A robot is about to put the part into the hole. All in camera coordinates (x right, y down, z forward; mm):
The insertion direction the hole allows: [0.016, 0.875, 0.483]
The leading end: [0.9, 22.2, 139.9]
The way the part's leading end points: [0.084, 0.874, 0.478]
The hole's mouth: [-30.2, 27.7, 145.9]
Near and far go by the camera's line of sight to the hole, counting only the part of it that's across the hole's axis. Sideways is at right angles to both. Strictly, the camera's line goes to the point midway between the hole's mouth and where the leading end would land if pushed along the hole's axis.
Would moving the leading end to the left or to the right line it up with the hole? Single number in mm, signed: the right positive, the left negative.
-30.5

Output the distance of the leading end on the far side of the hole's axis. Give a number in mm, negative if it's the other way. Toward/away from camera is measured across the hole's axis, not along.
-6.9

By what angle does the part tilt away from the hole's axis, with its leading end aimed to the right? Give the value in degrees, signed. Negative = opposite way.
4

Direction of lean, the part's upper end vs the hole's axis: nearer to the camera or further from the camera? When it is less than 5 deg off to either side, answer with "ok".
ok
